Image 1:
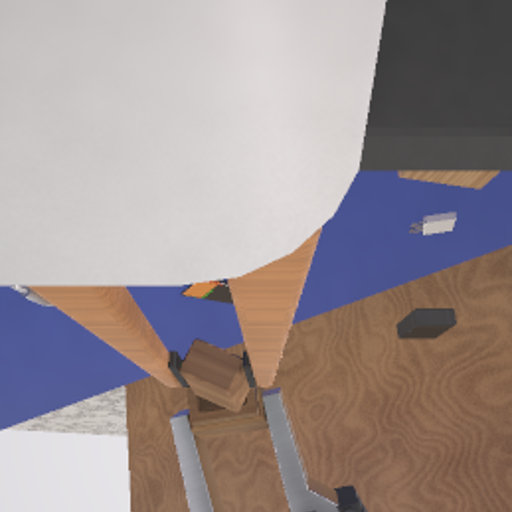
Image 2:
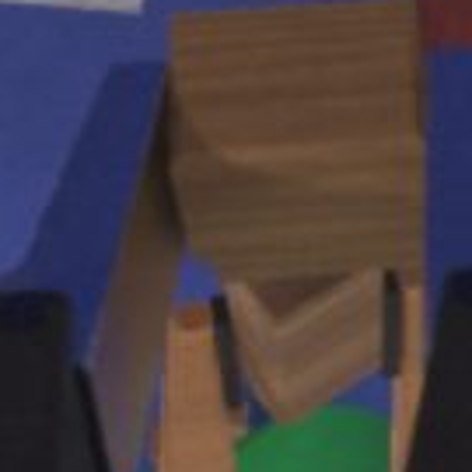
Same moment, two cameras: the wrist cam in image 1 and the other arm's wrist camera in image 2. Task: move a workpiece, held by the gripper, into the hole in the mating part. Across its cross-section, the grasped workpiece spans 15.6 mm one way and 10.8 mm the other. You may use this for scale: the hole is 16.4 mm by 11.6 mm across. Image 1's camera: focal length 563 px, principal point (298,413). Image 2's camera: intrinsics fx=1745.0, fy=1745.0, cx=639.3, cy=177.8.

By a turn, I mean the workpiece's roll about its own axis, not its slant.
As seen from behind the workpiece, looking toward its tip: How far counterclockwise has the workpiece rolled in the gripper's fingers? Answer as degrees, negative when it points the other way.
-24
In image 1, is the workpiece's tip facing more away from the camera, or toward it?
away
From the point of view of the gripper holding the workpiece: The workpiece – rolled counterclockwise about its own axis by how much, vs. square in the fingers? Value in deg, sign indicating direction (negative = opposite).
-24
